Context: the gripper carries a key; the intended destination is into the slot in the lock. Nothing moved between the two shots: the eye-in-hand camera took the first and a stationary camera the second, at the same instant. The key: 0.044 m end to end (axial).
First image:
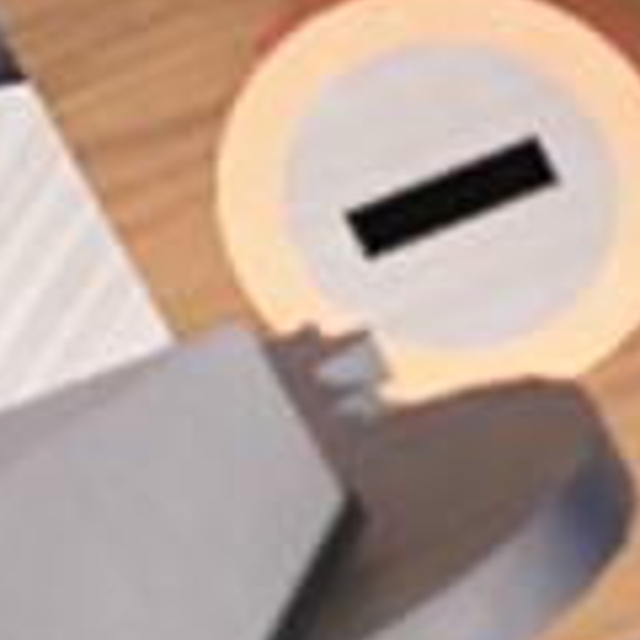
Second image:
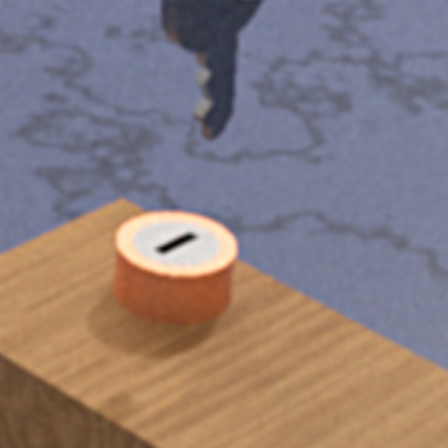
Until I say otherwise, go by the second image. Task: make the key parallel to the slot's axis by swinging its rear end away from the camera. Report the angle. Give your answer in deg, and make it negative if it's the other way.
8
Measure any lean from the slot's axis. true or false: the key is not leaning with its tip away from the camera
false
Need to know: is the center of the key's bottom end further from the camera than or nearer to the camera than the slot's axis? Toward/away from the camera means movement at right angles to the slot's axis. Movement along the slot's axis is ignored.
further
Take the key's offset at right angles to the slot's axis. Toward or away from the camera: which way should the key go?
Toward the camera
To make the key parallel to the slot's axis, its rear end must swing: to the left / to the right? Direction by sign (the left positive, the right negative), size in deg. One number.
-2
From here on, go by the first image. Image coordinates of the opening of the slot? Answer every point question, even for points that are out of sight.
(451, 197)
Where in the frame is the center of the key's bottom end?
(296, 355)
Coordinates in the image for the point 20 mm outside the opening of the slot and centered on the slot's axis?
(406, 374)
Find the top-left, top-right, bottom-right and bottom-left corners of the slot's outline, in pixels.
(340, 212), (536, 132), (562, 183), (367, 262)
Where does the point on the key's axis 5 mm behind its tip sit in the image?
(292, 391)
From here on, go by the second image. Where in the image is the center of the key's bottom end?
(211, 135)
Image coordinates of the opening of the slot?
(176, 243)
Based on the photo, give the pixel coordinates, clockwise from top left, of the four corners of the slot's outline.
(152, 249), (189, 231), (200, 237), (163, 255)
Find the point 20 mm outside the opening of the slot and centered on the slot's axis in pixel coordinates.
(185, 137)
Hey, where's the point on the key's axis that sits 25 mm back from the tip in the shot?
(217, 9)
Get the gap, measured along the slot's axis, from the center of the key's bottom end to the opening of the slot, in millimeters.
20.1 mm
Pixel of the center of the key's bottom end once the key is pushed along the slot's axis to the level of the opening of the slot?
(201, 242)
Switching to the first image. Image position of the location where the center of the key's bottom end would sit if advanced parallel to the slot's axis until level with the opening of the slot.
(353, 179)
